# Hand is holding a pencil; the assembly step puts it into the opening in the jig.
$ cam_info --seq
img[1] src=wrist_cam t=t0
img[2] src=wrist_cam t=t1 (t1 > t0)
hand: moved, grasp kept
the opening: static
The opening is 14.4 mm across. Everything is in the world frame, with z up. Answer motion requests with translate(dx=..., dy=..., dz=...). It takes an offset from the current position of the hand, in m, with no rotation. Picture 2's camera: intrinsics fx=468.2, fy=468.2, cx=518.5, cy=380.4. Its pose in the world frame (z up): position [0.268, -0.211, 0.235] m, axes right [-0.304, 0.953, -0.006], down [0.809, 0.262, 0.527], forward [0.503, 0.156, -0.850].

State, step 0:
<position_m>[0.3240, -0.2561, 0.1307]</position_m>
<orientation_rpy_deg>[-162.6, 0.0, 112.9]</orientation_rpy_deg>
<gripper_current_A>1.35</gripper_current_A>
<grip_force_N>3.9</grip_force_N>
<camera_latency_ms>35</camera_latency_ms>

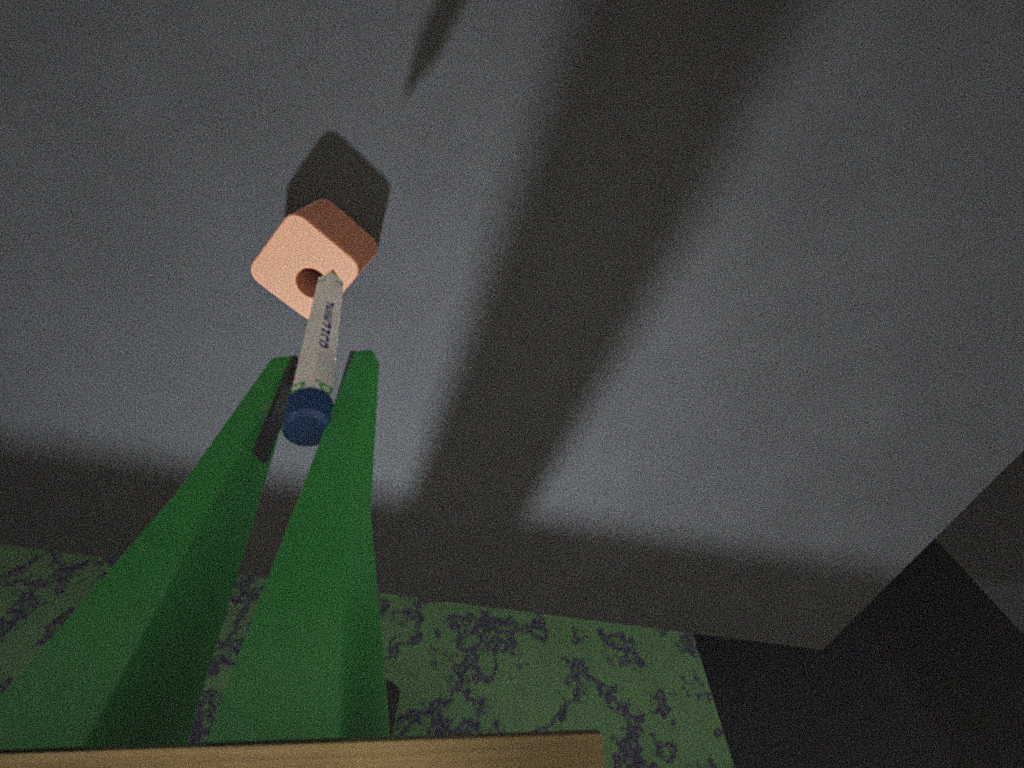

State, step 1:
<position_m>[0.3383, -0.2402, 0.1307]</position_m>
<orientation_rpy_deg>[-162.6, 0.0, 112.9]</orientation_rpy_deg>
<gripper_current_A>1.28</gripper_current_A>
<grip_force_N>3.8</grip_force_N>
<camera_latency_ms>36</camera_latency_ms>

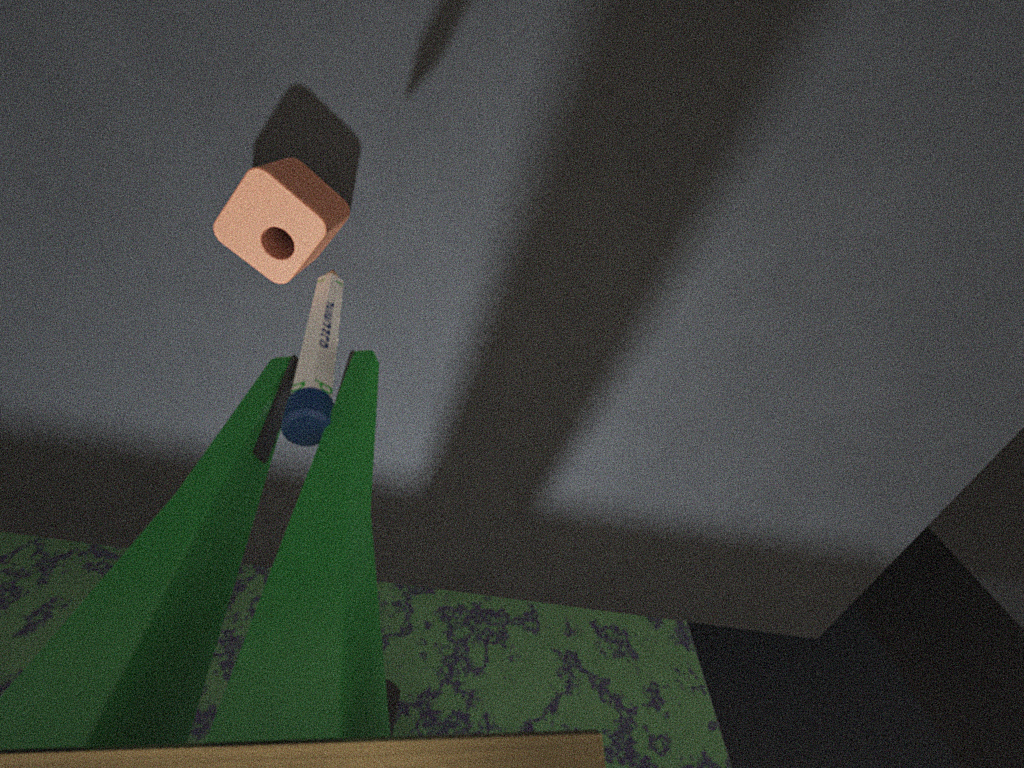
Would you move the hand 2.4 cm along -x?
translate(dx=-0.0240, dy=0.0000, dz=0.0000)
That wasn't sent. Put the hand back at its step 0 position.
translate(dx=-0.0143, dy=-0.0159, dz=0.0000)
